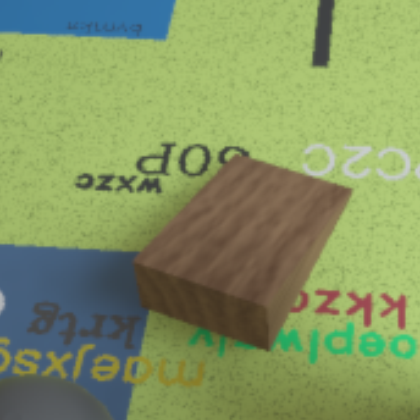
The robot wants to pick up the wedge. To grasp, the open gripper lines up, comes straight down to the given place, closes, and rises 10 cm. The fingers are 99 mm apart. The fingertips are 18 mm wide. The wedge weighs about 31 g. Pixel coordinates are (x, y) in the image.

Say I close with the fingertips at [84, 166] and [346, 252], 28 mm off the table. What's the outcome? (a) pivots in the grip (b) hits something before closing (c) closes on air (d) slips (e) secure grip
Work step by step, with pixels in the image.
Way in: clear.
Between the pads: nothing. They close 8 mm short of it.
Answer: c
